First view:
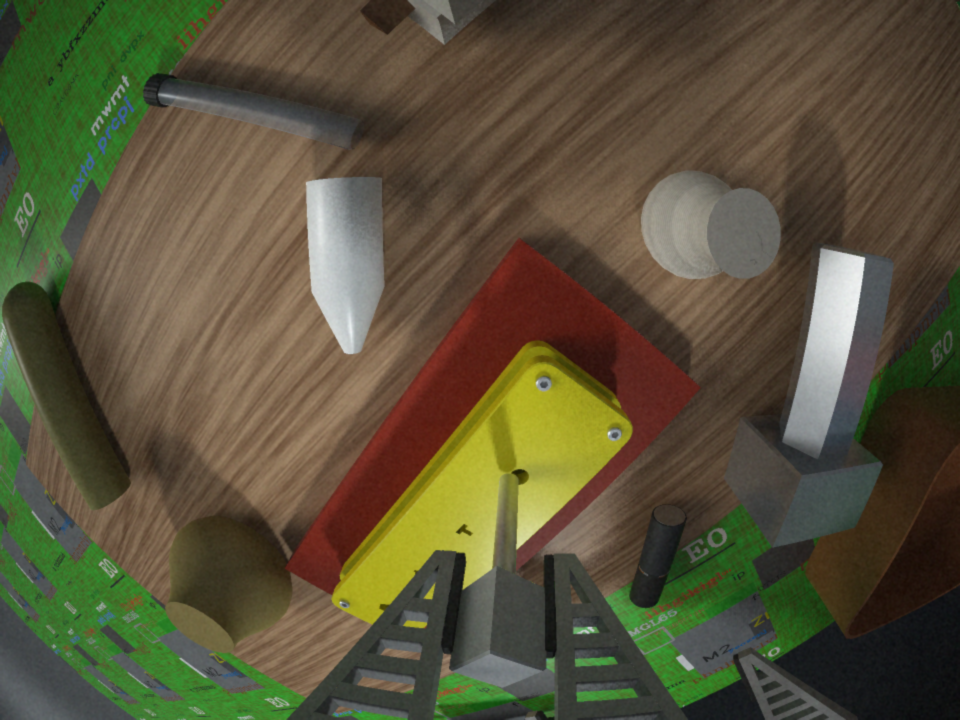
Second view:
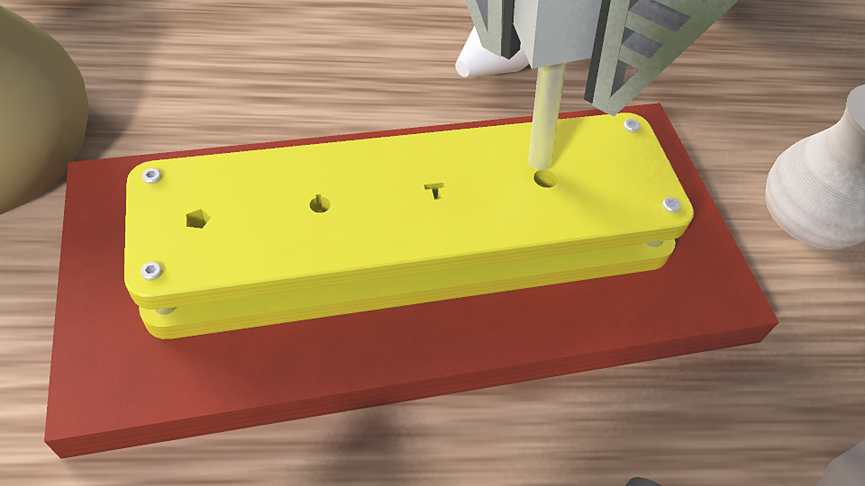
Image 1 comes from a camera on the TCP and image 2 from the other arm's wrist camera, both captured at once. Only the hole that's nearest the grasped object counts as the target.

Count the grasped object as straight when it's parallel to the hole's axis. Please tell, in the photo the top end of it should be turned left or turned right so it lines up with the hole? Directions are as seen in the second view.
right
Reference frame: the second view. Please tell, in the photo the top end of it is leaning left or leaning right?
left
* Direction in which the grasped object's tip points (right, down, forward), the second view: [0.05, 0.55, 0.84]
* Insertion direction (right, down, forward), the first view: [0.03, -0.34, 0.94]
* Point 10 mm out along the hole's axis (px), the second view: (554, 149)
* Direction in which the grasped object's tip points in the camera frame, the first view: [0.09, -0.45, 0.89]
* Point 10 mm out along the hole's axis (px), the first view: (521, 498)
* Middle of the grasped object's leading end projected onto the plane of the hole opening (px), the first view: (508, 474)
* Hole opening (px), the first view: (519, 477)
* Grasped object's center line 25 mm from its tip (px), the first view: (505, 547)
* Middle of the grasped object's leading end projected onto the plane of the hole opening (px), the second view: (537, 169)
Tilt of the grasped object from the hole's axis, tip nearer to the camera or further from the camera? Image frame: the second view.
Further
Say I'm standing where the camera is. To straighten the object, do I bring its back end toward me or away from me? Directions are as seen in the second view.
Away
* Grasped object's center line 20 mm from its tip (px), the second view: (547, 102)
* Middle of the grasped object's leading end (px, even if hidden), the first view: (509, 478)
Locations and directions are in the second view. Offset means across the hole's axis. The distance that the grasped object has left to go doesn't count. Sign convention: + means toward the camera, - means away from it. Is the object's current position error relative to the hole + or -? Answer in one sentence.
The error is -.
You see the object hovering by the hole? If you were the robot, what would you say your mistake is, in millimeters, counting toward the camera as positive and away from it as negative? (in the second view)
-2.1 mm
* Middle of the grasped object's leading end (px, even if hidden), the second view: (539, 162)
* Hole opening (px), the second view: (545, 178)
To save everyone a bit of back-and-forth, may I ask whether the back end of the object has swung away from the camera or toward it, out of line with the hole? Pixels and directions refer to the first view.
Away
